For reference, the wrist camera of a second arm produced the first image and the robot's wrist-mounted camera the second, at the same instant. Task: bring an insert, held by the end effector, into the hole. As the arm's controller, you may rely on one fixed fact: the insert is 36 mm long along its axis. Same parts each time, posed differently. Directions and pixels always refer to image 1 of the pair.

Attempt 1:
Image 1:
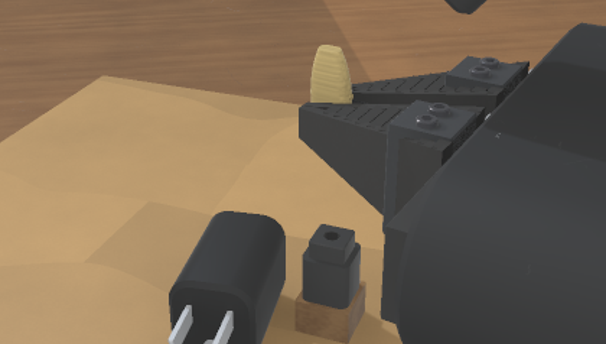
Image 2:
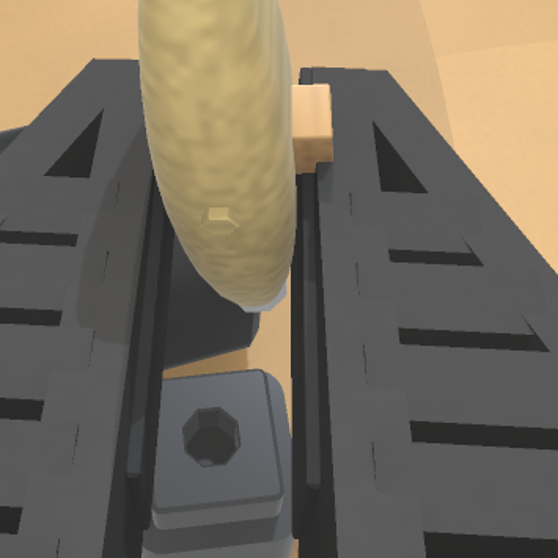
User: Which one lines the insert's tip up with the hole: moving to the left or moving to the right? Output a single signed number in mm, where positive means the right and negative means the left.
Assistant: 0.2
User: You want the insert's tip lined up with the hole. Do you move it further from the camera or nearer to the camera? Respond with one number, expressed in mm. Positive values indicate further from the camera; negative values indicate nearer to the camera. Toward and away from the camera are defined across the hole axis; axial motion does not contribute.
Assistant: -3.8
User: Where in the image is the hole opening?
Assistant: (332, 235)
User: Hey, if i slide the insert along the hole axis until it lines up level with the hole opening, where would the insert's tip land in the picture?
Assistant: (331, 229)

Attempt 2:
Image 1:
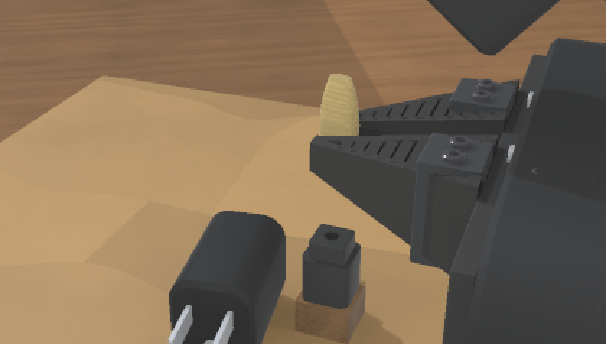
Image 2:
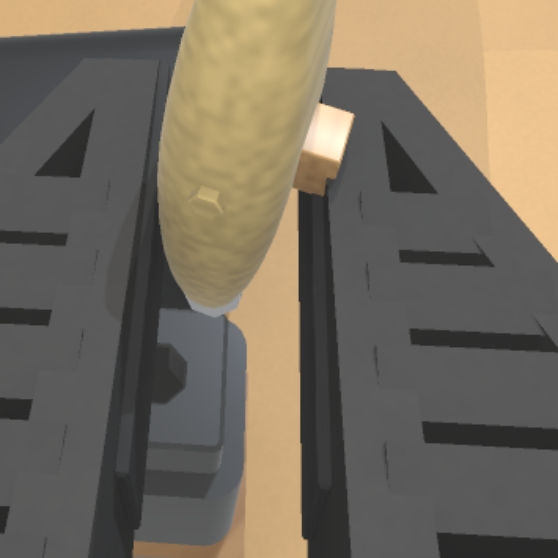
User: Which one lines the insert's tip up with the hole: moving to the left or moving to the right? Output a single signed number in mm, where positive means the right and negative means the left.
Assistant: -1.5
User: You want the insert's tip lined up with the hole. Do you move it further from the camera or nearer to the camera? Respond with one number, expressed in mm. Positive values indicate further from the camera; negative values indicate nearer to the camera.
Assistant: -3.8
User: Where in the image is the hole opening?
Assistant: (332, 235)
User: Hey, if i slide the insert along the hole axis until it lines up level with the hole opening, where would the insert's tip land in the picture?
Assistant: (336, 229)
